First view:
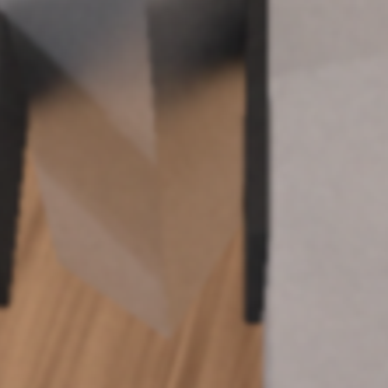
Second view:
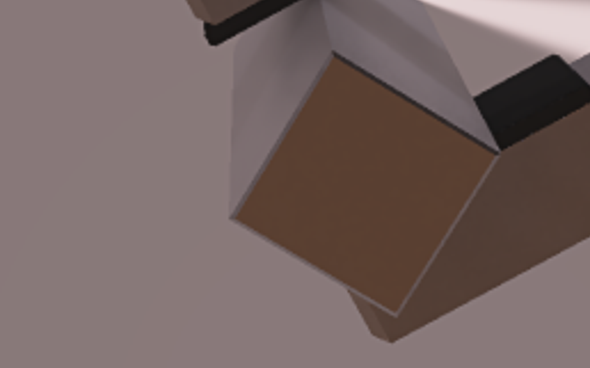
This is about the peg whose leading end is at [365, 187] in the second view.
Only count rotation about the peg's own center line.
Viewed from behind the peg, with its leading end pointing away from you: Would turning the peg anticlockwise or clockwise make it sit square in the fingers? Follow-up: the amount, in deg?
30.2° anticlockwise
